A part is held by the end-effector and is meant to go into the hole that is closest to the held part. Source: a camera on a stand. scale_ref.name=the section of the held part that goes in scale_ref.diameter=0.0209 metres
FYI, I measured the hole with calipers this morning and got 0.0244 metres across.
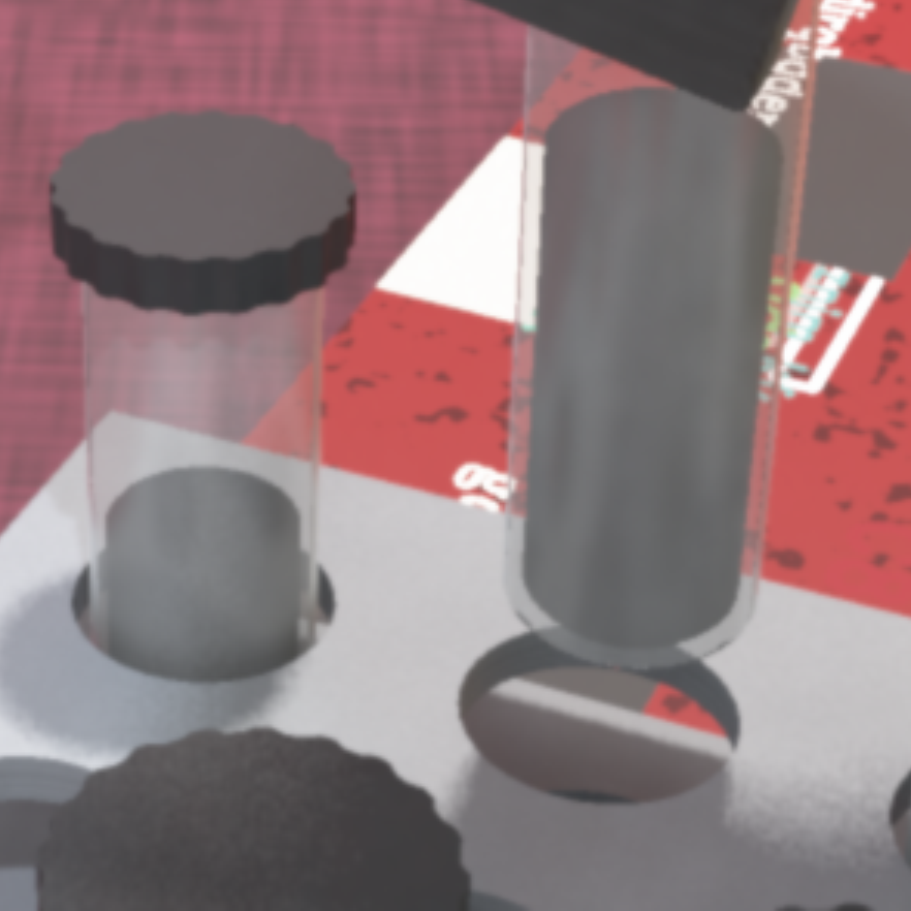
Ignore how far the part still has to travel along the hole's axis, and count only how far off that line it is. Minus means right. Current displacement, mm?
-1.7 mm

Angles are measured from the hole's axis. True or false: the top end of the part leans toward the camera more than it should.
True

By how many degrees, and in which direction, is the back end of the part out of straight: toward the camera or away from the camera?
4°, toward the camera

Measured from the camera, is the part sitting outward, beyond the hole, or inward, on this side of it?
Inward

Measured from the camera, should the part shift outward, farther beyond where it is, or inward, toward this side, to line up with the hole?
Outward
